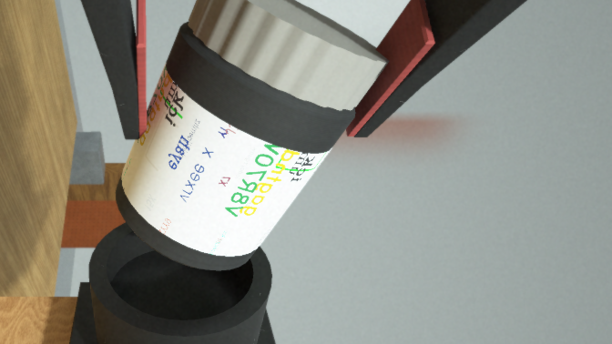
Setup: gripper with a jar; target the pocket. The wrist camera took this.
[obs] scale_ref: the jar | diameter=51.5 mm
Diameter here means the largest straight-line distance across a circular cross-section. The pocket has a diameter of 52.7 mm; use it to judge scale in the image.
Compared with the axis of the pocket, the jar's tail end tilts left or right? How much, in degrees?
right, 21 deg
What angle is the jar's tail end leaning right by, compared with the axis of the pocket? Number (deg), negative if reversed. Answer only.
21
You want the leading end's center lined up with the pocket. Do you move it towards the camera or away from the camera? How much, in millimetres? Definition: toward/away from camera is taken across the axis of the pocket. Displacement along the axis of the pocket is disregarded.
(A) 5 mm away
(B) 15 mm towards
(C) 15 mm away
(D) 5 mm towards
D
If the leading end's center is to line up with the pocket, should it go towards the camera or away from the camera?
towards
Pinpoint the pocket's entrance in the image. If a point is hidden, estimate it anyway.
(179, 264)
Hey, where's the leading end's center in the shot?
(184, 218)
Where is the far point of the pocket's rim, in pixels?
(181, 221)
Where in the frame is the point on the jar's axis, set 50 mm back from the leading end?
(259, 83)
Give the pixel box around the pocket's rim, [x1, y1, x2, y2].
[106, 221, 253, 319]
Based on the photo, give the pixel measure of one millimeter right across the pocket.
2.8
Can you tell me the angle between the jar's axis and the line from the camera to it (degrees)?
57 deg
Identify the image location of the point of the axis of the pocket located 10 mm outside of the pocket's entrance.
(180, 242)
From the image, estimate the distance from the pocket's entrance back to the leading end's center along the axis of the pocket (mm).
17 mm
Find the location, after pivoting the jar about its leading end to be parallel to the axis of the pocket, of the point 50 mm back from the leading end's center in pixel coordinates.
(193, 69)
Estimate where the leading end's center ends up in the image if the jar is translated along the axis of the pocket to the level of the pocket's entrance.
(182, 255)
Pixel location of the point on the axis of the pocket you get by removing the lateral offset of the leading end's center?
(181, 227)
